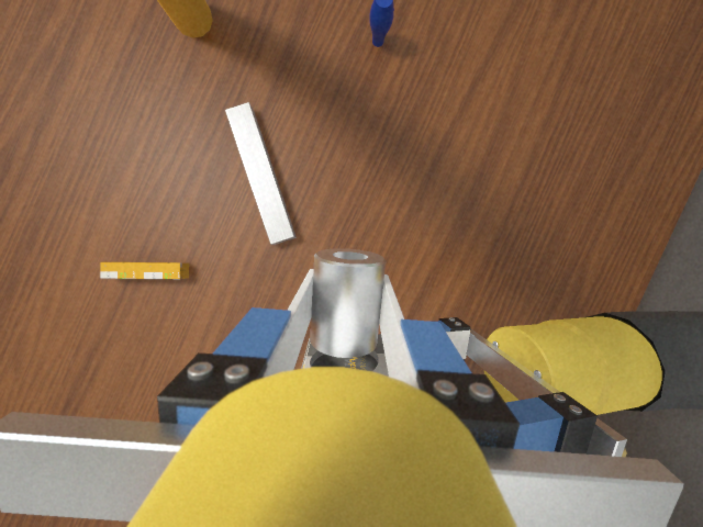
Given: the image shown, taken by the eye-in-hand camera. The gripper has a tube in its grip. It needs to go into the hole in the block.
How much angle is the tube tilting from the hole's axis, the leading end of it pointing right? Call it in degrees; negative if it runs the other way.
-6.6
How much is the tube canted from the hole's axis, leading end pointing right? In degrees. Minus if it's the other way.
-6.6
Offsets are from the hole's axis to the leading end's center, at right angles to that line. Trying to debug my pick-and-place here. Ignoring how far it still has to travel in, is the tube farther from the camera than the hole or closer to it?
Farther
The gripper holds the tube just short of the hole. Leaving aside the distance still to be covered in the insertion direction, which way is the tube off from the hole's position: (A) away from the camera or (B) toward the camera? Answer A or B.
A
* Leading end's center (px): (343, 339)
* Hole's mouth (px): (344, 359)
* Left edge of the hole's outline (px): (310, 361)
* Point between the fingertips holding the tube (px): (347, 291)
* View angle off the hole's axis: 58.5°
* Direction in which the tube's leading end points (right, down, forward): [-0.08, 0.97, 0.24]
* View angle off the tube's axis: 61.7°
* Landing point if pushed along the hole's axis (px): (344, 356)
